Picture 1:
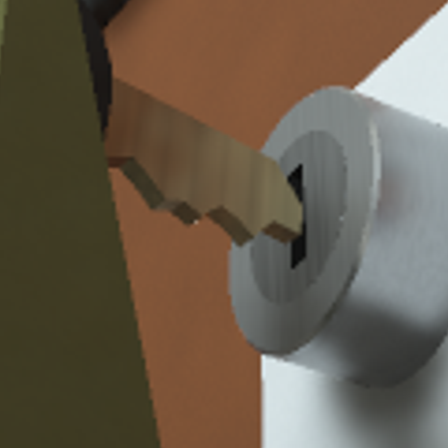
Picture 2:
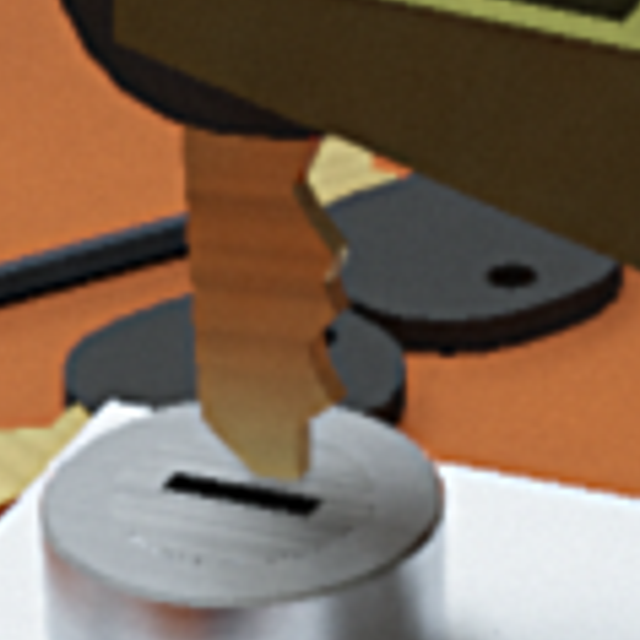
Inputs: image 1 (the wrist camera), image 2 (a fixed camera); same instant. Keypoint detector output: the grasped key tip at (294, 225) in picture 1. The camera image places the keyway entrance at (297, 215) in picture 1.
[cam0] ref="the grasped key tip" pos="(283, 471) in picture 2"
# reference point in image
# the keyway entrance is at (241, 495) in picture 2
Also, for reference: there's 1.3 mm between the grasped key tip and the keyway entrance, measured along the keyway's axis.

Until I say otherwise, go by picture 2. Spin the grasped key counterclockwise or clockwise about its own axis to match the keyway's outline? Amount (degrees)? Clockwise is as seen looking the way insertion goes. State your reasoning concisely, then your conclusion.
Across its tip, its midline runs from (261, 468) to (304, 474)
Matched to the keyway, that would run from (261, 468) to (305, 473)
So it's rolled about 1° clockwise
Answer: Counterclockwise, 1 degree
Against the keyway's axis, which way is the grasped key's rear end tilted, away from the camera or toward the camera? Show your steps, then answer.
If it were straight, the grasped key would be seen about 60° from end-on
It's seen about 67° from end-on
Its rear end leans 67 - 60 = 7° away from the camera, so its tip points toward the camera
Answer: Away
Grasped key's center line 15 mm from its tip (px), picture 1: (150, 152)
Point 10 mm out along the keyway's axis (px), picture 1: (198, 180)
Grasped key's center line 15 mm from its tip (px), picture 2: (268, 218)
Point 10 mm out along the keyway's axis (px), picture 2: (236, 336)
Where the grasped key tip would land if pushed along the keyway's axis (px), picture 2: (283, 491)
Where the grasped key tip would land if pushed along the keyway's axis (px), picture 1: (306, 229)
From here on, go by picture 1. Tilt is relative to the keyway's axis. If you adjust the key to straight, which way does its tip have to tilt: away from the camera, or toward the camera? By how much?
Toward the camera, 2 degrees
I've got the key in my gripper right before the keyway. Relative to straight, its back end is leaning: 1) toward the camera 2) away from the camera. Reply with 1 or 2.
1
